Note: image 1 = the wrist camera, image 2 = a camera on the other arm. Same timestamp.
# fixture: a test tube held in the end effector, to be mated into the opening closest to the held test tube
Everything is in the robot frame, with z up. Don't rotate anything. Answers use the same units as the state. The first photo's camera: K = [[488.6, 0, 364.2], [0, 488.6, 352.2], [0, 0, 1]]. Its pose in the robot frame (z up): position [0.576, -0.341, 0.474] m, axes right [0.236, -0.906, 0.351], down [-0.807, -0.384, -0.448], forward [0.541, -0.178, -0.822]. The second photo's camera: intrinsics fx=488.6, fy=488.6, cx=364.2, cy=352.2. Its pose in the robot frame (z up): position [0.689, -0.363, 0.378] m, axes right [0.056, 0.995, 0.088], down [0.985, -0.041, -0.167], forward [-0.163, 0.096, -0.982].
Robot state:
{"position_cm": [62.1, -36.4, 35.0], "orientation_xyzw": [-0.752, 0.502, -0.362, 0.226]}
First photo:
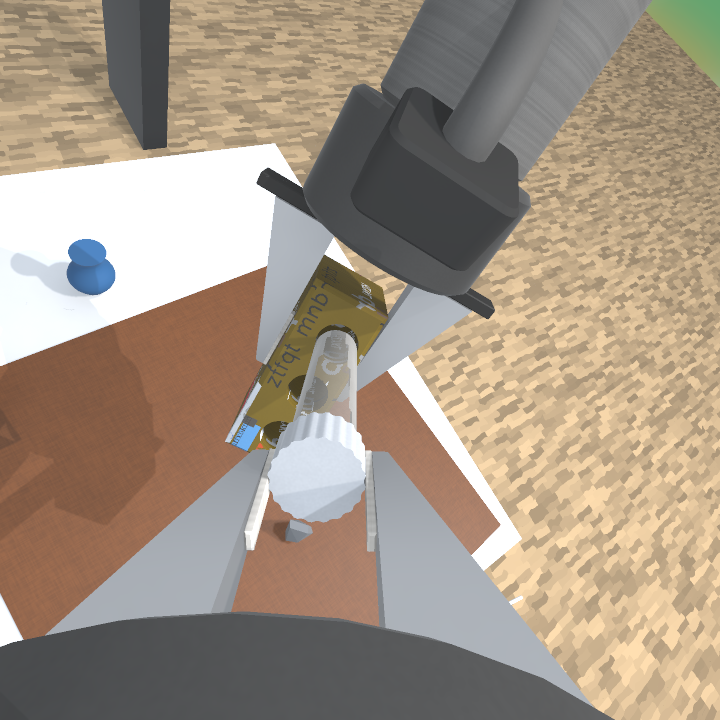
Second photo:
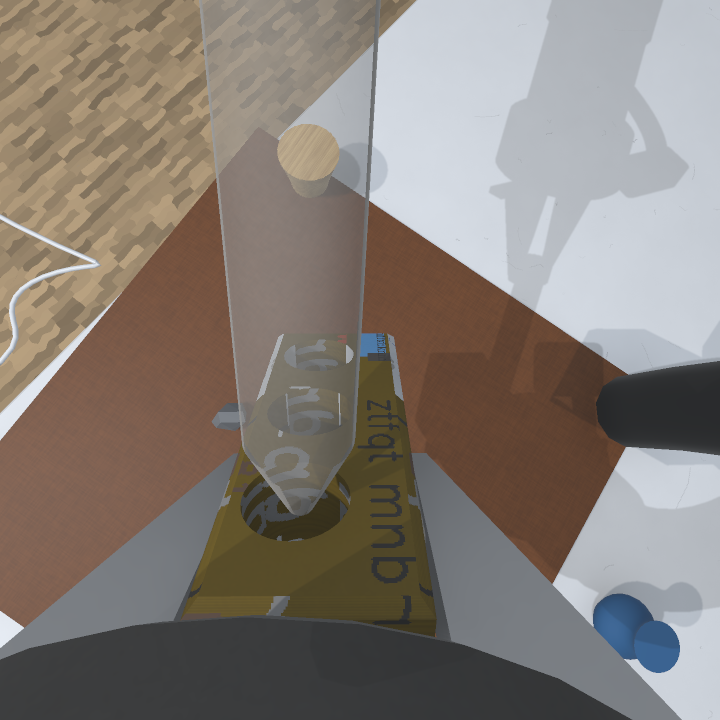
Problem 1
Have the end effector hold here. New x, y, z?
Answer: [62.1, -36.4, 35.0]
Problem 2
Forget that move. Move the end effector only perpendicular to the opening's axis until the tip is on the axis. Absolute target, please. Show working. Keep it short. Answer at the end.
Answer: Now at [62.1, -36.4, 35.0]
Move by [-0.1, -0.1, -0.2]
x: 62.1 - 0.1 = 62.0
y: -36.4 - 0.1 = -36.5
z: 35.0 - 0.2 = 34.8
So: [62.0, -36.5, 34.8]
